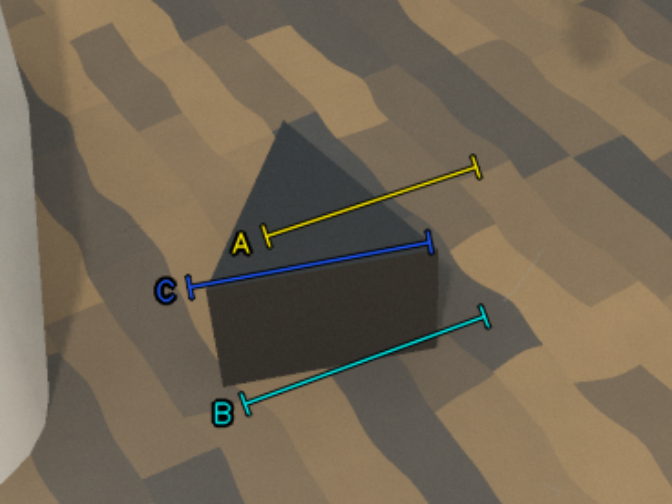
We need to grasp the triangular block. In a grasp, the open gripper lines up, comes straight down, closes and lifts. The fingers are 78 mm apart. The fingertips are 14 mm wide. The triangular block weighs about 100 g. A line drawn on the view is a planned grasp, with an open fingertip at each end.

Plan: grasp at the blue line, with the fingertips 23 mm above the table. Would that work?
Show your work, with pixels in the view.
Open fingertips: (189, 287) and (429, 242)
Way in: clear.
The fingers overlap it by 22 mm from their tips.
Width at the pads: 51 mm
Once gripped, the pads press on it about 25° from head-on.
Weight: about 100 g
Center of mass: (313, 266), 1 mm horizontally from the middle of where it's gripped
The pads can hold that.
Answer: Yes
